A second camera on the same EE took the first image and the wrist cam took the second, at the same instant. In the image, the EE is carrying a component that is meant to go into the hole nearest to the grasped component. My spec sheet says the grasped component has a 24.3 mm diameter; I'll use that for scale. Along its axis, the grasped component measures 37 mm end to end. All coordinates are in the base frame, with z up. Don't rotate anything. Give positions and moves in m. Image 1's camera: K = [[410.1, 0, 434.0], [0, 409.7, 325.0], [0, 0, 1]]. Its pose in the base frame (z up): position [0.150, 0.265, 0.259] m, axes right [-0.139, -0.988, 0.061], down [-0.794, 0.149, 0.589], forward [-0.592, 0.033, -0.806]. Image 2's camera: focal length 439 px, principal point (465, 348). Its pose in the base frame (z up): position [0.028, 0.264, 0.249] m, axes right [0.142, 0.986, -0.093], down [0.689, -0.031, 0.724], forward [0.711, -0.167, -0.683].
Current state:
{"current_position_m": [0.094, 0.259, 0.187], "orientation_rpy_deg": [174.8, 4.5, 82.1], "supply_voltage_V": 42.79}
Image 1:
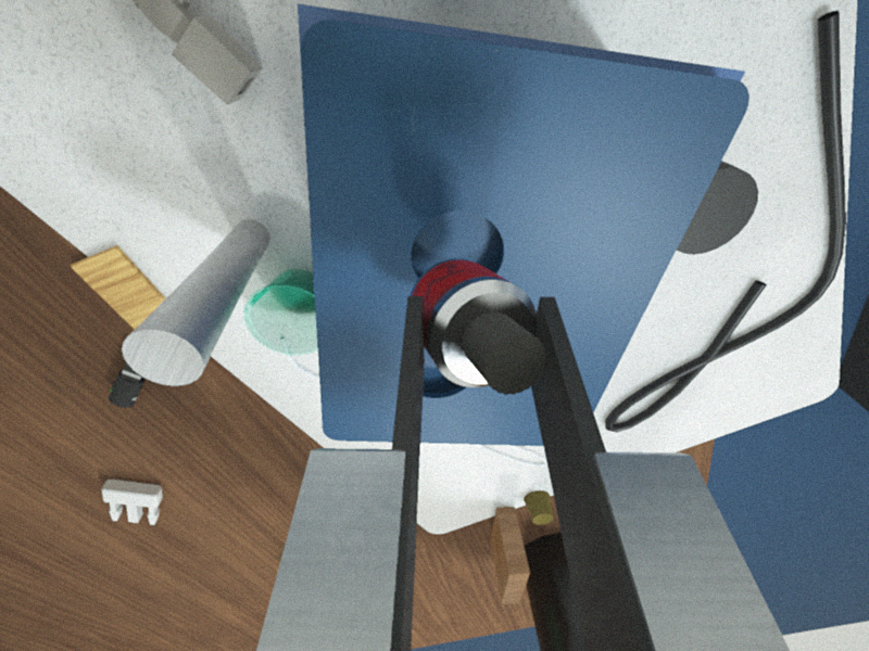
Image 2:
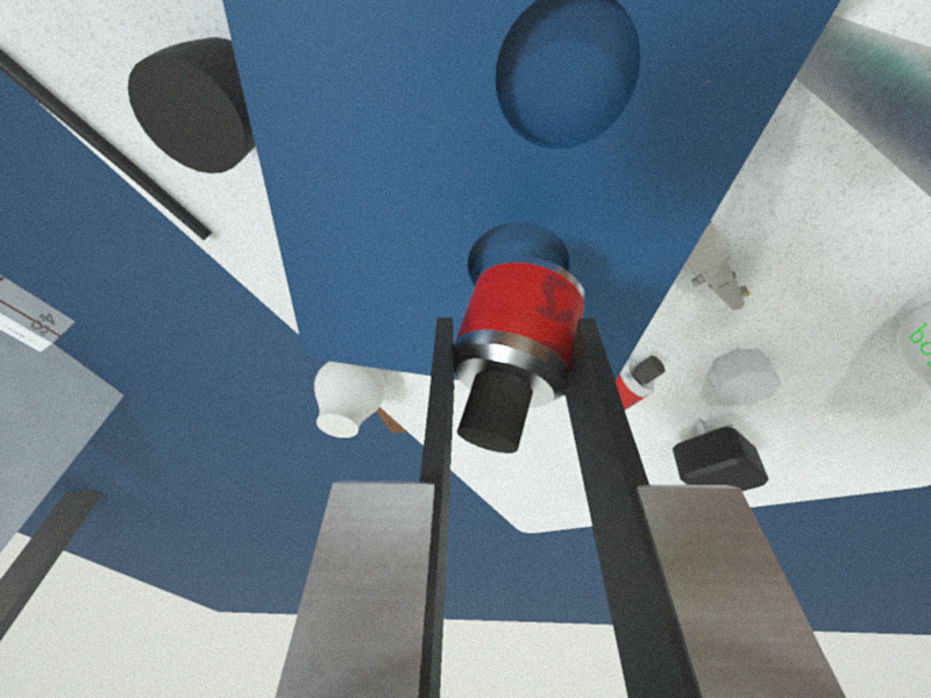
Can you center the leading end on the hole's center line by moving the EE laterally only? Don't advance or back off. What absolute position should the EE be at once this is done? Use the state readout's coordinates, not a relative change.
[0.099, 0.255, 0.187]
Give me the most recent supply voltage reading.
42.79 V
